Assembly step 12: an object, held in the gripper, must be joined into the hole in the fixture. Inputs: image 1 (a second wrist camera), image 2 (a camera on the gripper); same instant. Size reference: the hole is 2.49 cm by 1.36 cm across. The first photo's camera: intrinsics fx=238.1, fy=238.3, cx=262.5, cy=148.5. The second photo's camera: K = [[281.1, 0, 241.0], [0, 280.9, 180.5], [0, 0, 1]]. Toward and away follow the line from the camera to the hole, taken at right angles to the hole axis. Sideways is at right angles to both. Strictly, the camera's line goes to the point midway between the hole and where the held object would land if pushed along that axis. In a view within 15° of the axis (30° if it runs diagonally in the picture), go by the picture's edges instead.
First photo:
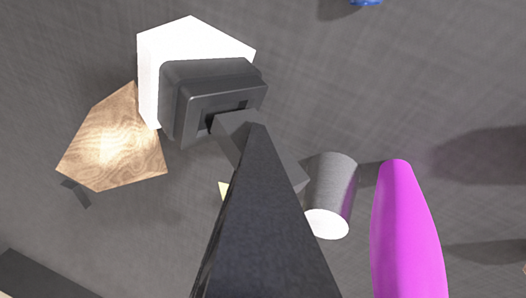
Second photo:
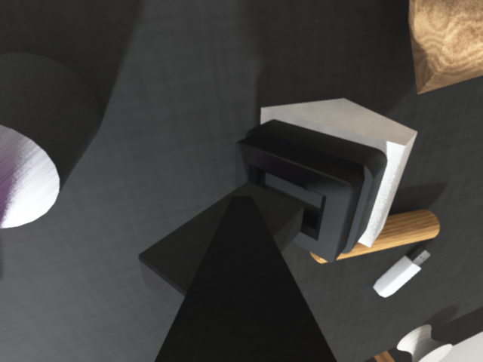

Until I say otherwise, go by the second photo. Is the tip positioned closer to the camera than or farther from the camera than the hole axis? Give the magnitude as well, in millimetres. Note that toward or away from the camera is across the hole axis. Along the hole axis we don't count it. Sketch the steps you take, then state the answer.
The second photo: tip at (273, 204), hole at (282, 201)
The first photo: tip at (232, 118), hole at (226, 117)
Let g be the gap along the axis, d the offset away from the second photo's camera, and s the offset downward in the second photo
s ≈ -0.7 mm
In the second photo it looks 2.9 mm out along the axis: 0.73 g + 0.69 d = 2.9
In the first photo it looks 1.9 mm across the axis (right is positive): 0.97 d - 0.26 s = 1.9
Solving: g = 2.3 mm, d = 1.8 mm
Answer: Farther, 1.8 mm

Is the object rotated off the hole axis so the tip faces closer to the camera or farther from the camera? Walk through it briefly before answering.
If it were straight, the object would be seen about 48° from end-on
It's seen about 45° from end-on
Its rear end leans 48 - 45 = 3° closer to the camera, so its tip points farther from the camera
Answer: Farther

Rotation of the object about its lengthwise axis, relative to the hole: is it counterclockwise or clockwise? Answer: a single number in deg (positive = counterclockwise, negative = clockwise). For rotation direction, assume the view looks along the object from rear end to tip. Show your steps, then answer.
Across its tip, its midline runs from (249, 193) to (301, 217)
Matched to the hole, that would run from (249, 193) to (301, 217)
So it's rolled about 0°
Answer: 0
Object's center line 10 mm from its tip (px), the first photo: (243, 133)
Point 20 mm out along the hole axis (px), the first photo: (250, 148)
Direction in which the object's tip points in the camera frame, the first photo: [-0.55, -0.74, 0.39]
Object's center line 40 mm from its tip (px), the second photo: (181, 284)
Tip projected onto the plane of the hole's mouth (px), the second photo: (277, 201)
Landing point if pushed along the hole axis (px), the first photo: (229, 115)

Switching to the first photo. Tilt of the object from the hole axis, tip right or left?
Right

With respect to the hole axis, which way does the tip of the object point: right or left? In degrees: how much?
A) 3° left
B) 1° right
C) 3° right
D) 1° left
C
